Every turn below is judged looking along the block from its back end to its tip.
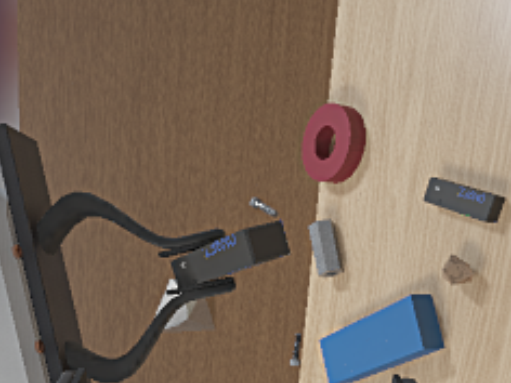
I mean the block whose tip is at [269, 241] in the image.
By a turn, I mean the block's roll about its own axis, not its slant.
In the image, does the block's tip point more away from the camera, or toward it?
toward
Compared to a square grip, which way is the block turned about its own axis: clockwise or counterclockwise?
clockwise
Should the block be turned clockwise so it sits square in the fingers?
no
